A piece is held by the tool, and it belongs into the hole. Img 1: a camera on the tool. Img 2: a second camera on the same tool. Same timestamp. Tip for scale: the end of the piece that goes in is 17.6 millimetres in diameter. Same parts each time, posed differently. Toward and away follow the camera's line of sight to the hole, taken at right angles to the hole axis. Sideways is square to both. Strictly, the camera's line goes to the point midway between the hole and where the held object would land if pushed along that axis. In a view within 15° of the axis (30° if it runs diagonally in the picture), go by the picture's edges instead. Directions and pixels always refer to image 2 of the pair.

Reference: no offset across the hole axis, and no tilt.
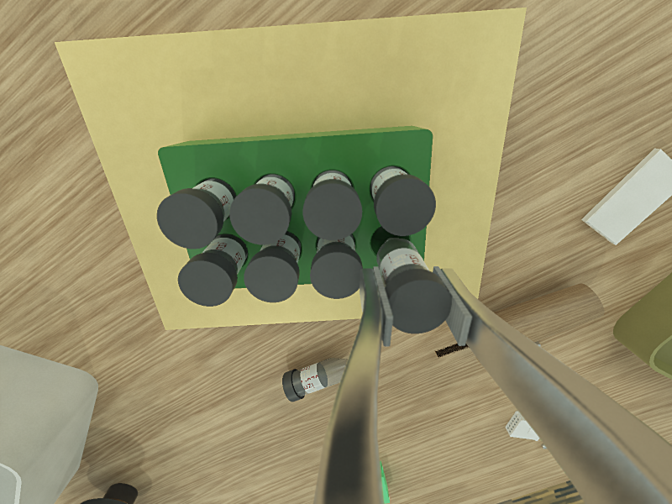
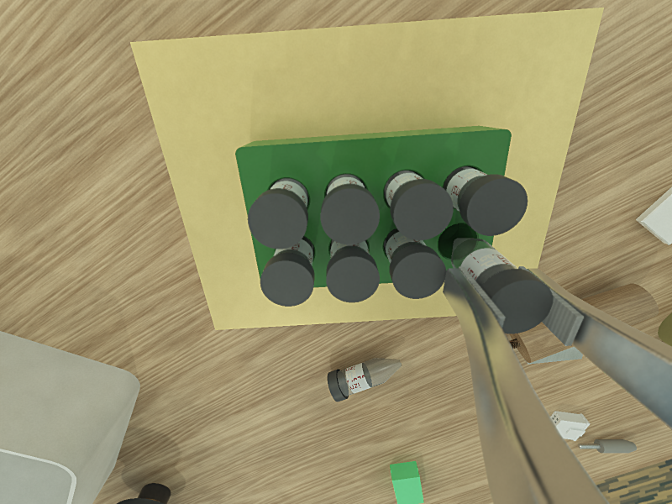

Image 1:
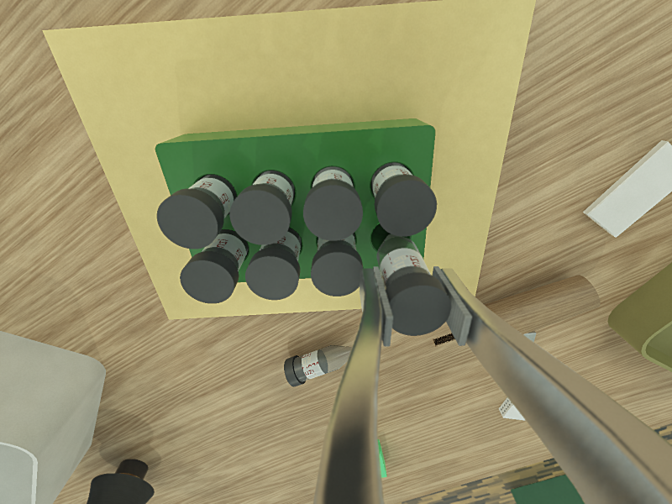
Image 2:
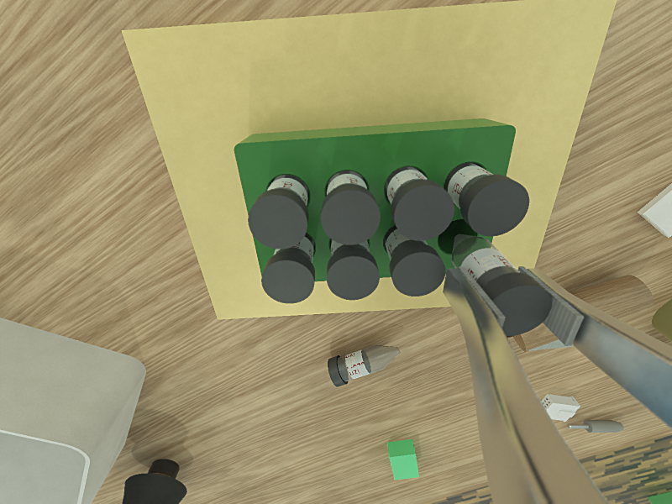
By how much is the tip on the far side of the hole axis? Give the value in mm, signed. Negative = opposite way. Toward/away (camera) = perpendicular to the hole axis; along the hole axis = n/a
-0.5

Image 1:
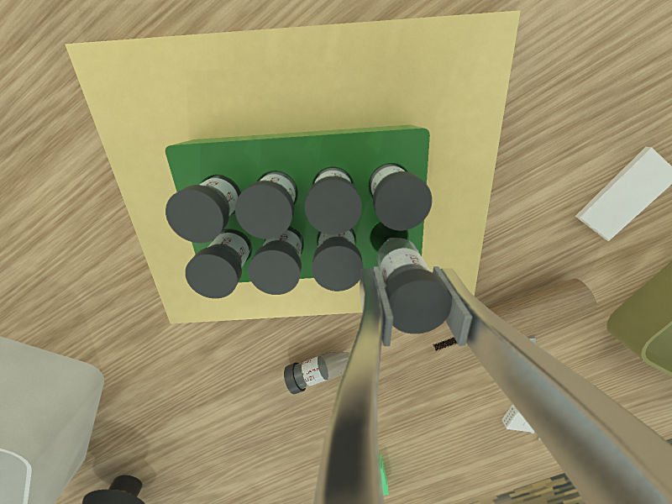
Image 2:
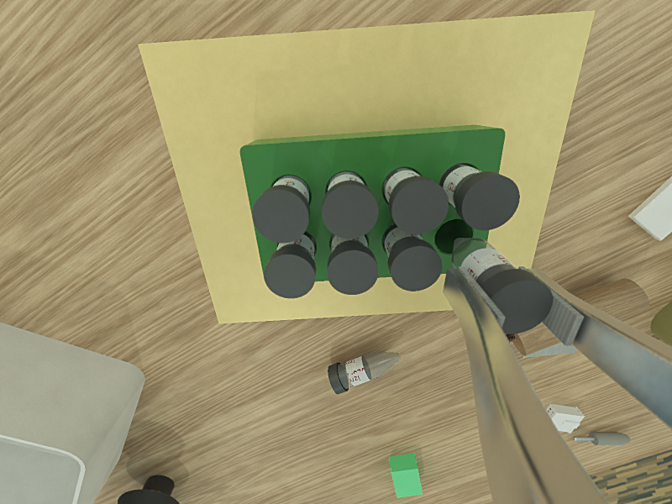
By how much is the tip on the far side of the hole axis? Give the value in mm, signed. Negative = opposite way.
-0.1

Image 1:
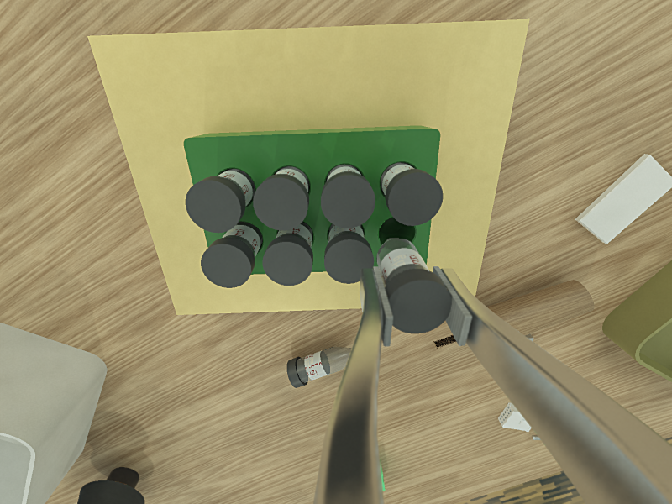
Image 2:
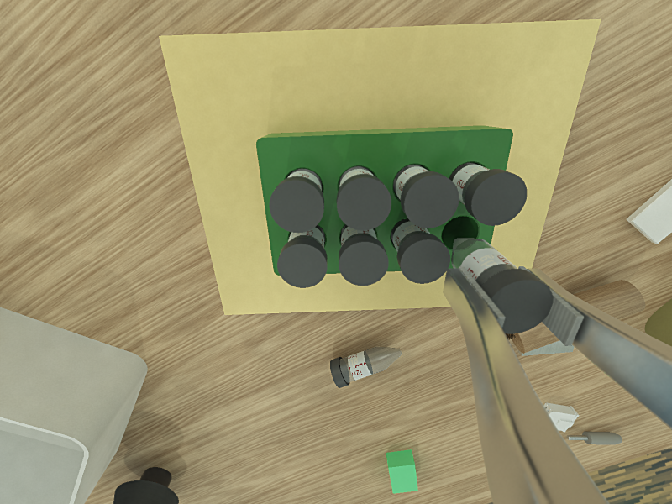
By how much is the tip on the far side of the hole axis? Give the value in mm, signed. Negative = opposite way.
-3.9

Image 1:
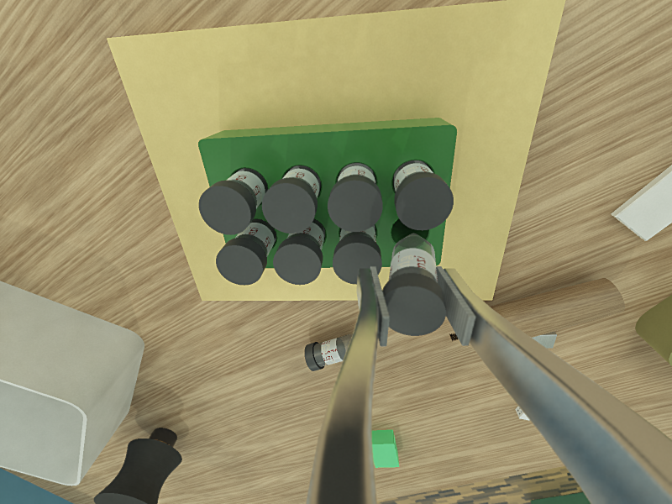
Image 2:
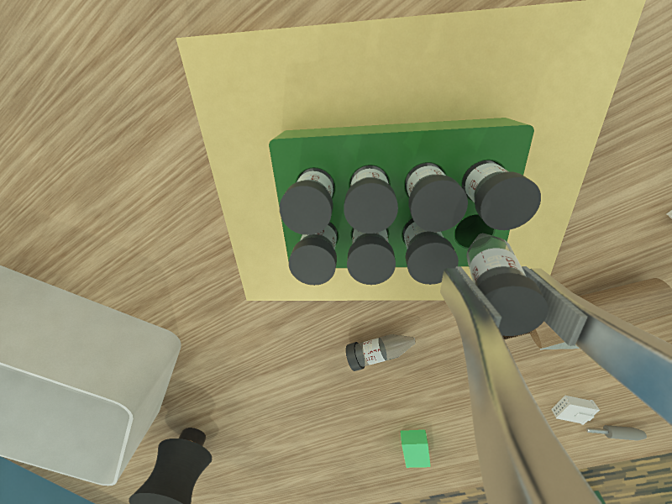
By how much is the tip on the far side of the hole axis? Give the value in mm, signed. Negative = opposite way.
-1.5
